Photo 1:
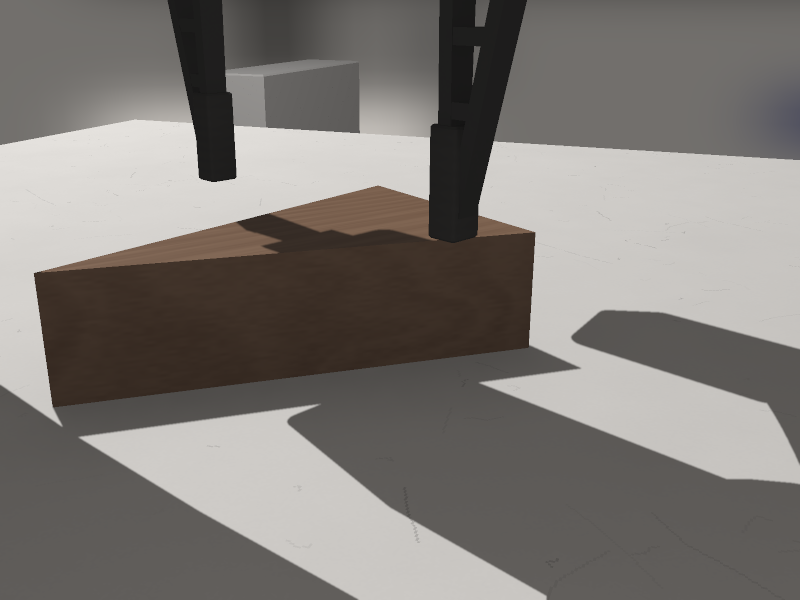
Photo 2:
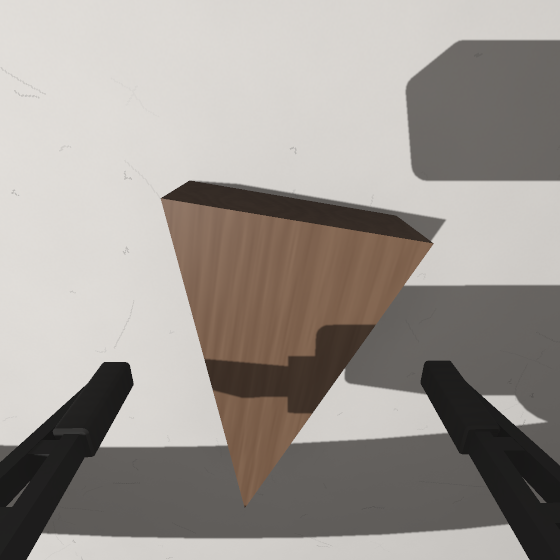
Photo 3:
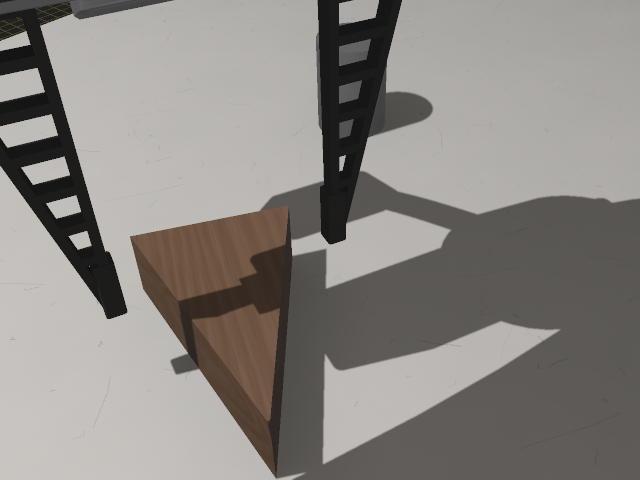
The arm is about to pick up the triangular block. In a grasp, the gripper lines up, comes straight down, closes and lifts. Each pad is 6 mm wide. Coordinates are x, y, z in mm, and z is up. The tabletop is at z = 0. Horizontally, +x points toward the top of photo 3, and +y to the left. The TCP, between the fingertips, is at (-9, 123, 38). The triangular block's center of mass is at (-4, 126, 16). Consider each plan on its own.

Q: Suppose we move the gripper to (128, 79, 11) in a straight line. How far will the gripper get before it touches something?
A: About 34 mm

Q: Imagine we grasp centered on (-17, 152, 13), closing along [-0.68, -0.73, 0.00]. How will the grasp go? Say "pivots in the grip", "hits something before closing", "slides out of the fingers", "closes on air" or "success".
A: hits something before closing

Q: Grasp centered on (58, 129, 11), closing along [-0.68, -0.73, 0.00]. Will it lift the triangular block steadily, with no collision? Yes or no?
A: No
